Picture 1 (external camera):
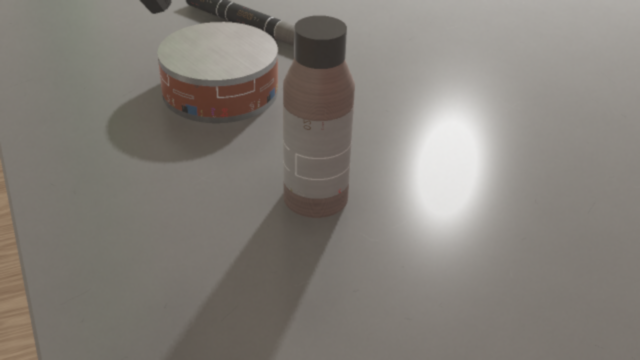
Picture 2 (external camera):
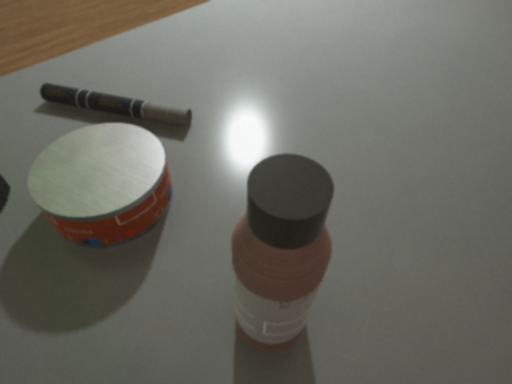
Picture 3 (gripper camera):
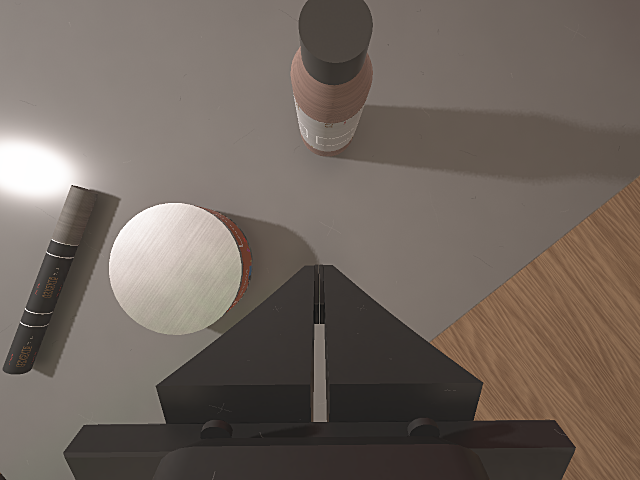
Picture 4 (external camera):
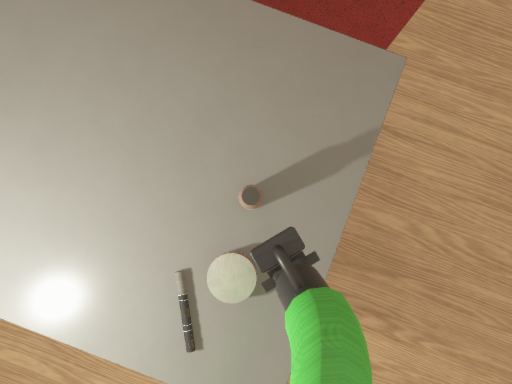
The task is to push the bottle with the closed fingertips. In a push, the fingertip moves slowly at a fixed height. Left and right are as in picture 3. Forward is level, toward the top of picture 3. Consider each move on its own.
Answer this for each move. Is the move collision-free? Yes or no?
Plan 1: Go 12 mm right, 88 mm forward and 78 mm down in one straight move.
No
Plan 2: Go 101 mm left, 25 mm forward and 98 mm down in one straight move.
No
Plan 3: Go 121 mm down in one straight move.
No
